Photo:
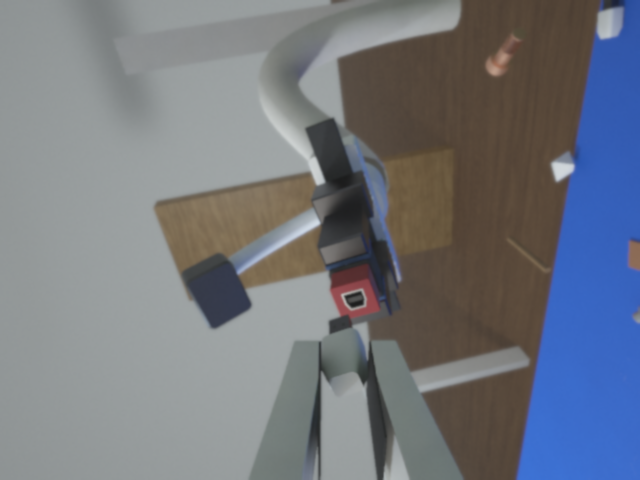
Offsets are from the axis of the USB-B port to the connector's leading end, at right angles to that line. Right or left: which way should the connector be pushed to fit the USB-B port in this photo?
It should be pushed to the right.
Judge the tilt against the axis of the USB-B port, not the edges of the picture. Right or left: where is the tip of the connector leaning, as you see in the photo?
left
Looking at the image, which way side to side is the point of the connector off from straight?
Left
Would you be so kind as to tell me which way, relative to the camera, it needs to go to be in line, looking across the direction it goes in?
Away from the camera
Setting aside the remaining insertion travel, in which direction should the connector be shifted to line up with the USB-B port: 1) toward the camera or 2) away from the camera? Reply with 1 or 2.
2
